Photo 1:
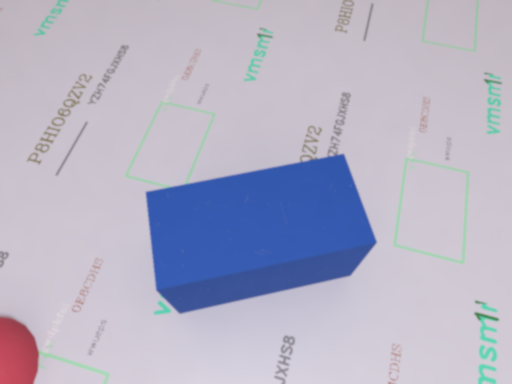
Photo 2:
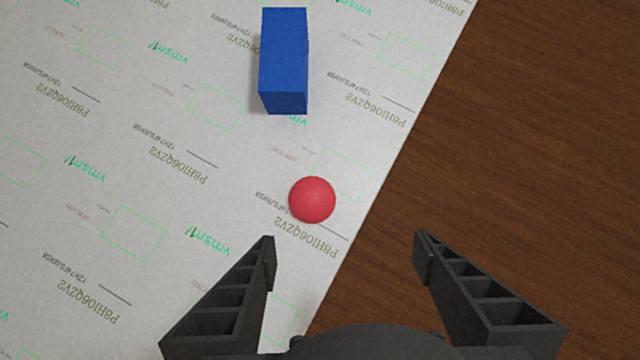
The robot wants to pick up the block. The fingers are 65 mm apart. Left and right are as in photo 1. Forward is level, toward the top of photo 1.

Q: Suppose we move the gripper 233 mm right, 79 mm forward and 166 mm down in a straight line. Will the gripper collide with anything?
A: Yes
